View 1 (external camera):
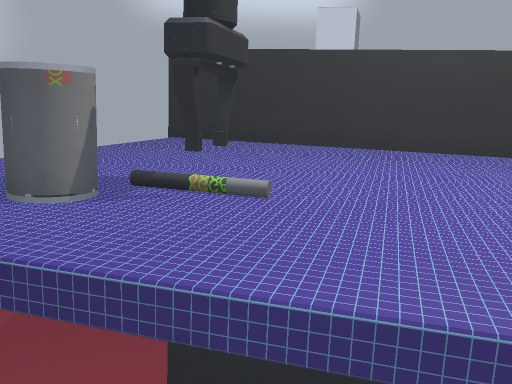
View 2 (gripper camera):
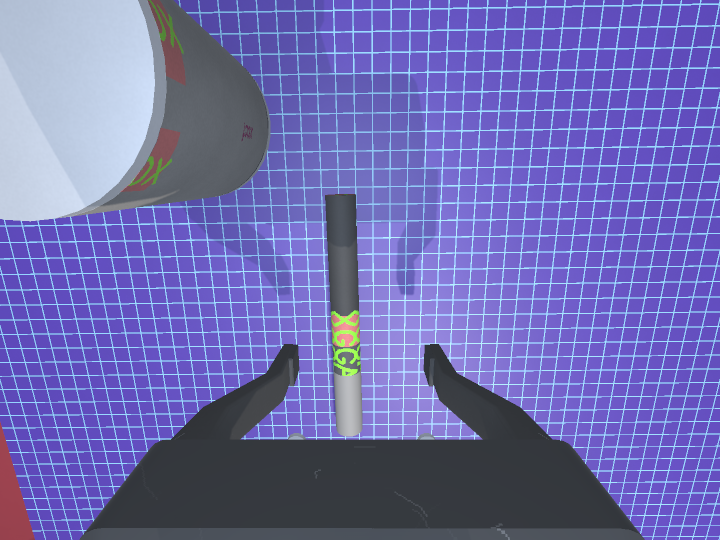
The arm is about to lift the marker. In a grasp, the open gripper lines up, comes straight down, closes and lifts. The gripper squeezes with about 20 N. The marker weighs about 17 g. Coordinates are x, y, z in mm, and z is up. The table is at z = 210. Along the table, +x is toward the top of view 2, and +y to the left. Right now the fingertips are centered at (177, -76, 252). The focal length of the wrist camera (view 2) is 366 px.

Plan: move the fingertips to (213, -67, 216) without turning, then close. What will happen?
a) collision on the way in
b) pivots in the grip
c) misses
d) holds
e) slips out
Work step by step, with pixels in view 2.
Open fingertips: (289, 267) and (398, 267)
Their height above the table: 6 mm
Way in: clear.
The fingers overlap it by 10 mm from their tips.
Width at the pads: 15 mm
Once gripped, the pads press on it head-on.
Weight: about 17 g
Center of mass: (345, 321), 31 mm horizontally from the middle of where it's gripped
The pads can hold that.
Answer: d

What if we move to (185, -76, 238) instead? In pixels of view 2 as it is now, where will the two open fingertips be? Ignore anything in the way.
(302, 331) and (420, 331)

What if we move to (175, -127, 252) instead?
(403, 361) and (528, 361)
